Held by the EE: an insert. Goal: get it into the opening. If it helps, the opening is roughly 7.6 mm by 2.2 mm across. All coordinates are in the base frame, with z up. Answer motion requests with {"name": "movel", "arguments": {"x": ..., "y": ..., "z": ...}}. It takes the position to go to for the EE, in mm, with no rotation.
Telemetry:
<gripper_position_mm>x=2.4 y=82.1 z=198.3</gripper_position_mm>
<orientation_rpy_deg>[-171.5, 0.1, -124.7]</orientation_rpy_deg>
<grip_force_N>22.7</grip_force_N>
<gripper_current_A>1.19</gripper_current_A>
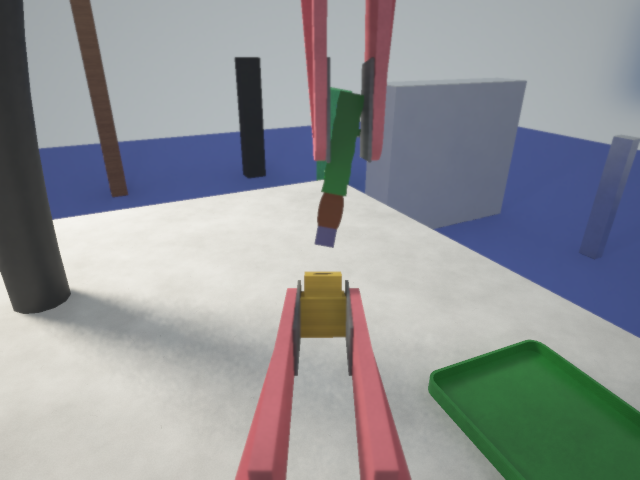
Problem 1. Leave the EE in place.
{"name": "movel", "arguments": {"x": 2.4, "y": 82.1, "z": 198.3}}
